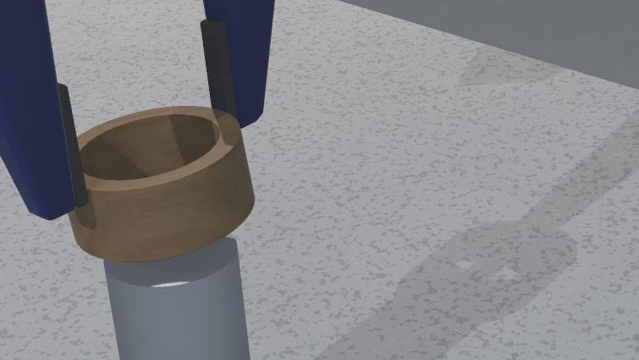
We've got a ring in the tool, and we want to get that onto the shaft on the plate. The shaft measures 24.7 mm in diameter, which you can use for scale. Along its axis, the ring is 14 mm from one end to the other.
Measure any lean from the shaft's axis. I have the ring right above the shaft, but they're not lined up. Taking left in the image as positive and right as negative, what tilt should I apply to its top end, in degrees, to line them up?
-5.1°
